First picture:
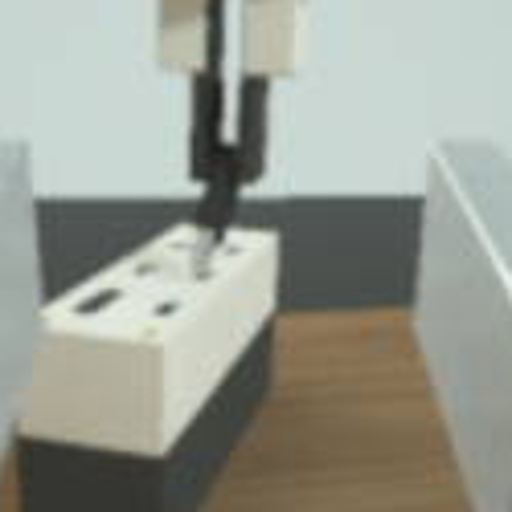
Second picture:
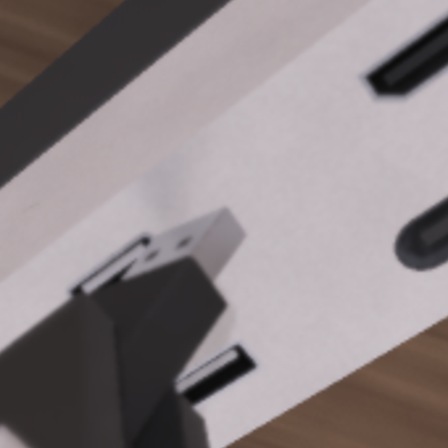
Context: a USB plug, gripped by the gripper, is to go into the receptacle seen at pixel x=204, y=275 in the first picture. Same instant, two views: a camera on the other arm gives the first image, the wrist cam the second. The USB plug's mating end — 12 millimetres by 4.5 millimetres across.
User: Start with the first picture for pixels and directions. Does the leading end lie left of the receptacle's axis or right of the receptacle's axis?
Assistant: Left
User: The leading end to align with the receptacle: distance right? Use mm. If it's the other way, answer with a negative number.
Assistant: 2.7
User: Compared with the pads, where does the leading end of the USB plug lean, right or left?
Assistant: Left
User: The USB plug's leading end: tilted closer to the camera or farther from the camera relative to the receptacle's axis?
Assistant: Closer
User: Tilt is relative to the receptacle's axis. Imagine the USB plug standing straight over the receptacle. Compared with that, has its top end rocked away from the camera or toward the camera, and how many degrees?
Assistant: Away from the camera, 30 degrees.
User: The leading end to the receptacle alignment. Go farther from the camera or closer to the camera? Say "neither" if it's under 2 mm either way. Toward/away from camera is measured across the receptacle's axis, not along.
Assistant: Farther
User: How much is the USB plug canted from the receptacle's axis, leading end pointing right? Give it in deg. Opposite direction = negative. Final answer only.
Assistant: -15
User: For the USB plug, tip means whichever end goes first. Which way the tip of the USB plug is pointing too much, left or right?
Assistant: It points too much to the left.
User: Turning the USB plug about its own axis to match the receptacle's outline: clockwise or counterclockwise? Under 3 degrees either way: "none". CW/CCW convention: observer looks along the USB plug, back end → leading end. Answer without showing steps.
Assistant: none
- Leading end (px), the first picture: x=196, y=270
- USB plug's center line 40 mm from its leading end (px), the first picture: x=233, y=158
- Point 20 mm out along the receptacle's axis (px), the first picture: x=206, y=215
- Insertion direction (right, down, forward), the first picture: [-0.04, 0.99, 0.11]
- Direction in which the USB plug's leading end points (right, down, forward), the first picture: [-0.29, 0.88, -0.39]
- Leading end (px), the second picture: x=200, y=234
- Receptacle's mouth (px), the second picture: x=118, y=276
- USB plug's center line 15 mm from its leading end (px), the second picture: x=140, y=315
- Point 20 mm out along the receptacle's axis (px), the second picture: x=123, y=363
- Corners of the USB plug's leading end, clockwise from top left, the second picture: x=155, y=234, x=227, y=204, x=249, y=234, x=175, y=262
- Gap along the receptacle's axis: 4.7 mm
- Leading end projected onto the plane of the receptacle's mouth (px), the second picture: x=197, y=216
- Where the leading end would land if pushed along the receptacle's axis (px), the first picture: x=195, y=284
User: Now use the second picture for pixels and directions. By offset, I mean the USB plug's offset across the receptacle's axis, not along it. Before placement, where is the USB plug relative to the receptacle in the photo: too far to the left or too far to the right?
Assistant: It's too far to the right.
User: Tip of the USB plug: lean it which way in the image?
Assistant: Left
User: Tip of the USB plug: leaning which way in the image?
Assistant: Right
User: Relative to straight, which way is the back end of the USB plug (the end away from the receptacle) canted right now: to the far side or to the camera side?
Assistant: Far side
